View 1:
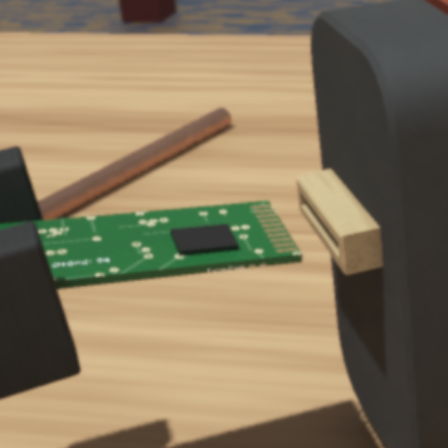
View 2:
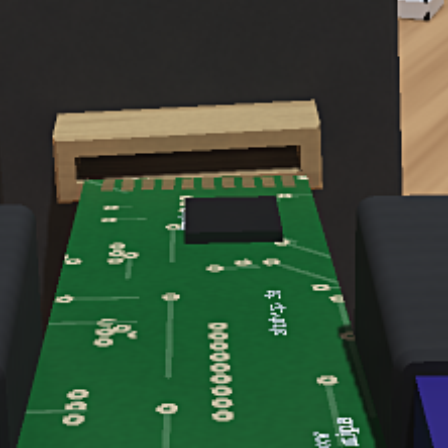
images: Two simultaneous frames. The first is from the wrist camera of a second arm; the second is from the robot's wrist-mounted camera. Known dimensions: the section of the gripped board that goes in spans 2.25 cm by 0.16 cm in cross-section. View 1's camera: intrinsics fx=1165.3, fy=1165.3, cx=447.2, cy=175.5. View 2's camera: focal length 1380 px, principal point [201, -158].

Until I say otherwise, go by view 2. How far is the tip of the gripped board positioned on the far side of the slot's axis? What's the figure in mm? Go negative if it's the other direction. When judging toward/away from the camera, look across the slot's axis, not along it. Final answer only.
-1
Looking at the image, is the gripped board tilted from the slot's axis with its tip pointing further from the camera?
yes
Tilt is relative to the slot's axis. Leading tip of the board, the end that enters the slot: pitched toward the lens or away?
Away
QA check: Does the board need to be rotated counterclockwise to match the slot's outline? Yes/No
Yes
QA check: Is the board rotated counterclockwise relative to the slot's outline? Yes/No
No
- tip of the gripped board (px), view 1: [285, 229]
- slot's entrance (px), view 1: [318, 223]
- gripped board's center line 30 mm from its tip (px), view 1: [110, 247]
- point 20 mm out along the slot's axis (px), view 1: [208, 246]
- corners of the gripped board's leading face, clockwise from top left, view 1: [269, 200], [302, 253], [302, 262], [268, 207]
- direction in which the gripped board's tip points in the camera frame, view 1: [0.92, -0.08, 0.38]
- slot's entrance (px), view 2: [188, 164]
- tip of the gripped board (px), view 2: [195, 184]
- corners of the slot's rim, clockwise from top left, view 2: [74, 157], [300, 145], [301, 171], [76, 183]
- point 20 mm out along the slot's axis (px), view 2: [188, 252]
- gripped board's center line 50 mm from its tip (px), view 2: [200, 413]
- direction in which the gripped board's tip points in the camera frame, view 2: [-0.01, -0.05, 1.00]
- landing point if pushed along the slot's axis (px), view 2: [195, 159]
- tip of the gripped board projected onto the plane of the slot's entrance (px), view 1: [319, 222]
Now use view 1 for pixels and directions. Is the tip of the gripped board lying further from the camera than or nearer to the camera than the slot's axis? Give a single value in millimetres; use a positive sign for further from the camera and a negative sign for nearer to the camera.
-1
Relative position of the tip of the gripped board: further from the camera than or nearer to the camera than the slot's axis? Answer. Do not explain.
nearer
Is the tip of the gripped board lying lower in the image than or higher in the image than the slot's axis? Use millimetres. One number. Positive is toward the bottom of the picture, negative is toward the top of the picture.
0
